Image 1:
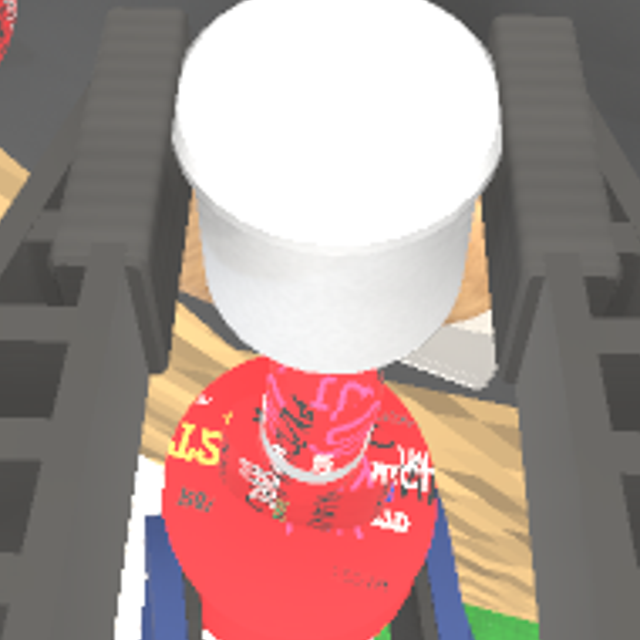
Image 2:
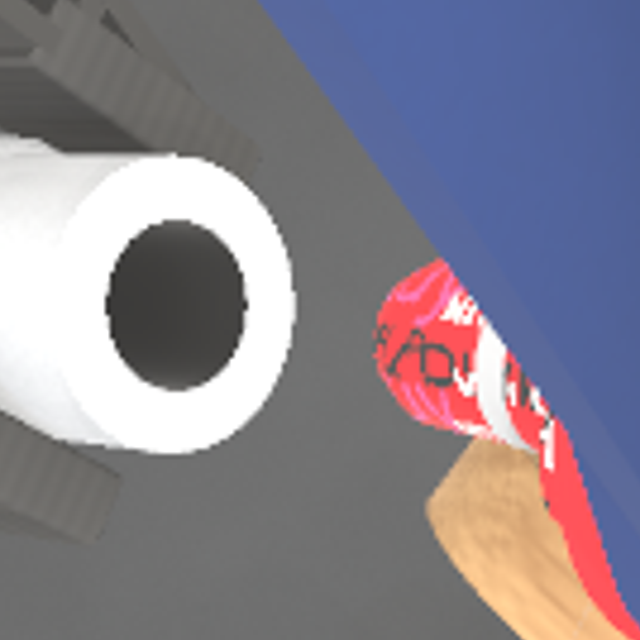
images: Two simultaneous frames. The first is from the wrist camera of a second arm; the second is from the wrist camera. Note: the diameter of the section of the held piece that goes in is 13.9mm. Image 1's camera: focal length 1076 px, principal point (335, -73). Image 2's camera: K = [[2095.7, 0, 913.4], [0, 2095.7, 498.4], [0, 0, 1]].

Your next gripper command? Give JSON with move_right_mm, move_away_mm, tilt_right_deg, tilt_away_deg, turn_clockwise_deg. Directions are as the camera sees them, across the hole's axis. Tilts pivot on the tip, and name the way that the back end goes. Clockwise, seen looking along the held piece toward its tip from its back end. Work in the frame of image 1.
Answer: {"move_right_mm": 0.2, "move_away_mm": -2.1, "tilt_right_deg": 6, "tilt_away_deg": 0, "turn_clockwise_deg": 0}
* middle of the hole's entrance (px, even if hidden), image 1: (334, 248)
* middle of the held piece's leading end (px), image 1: (329, 365)
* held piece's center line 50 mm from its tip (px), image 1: (289, 530)
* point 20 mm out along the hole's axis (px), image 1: (331, 348)
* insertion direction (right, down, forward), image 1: [0.02, -0.75, -0.66]
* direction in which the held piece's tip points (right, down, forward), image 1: [0.12, -0.75, -0.65]
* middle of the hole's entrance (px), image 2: (178, 305)
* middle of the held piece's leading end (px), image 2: (427, 336)
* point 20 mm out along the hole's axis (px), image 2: (341, 317)
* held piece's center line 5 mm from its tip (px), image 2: (470, 345)
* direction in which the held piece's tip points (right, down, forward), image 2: [-0.81, -0.19, 0.55]
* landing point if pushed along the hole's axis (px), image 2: (195, 318)
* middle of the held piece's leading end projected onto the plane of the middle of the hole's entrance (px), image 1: (333, 230)
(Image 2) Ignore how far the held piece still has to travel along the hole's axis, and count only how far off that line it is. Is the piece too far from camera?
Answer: Yes
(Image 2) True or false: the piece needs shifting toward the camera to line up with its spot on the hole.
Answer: True
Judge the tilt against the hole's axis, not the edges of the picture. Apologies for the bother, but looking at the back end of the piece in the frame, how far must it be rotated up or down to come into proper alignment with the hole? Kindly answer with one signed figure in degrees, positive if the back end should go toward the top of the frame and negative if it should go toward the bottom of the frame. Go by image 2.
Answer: +5°
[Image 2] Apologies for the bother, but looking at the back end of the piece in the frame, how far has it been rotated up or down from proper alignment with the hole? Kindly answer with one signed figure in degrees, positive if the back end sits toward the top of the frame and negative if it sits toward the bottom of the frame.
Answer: -5°
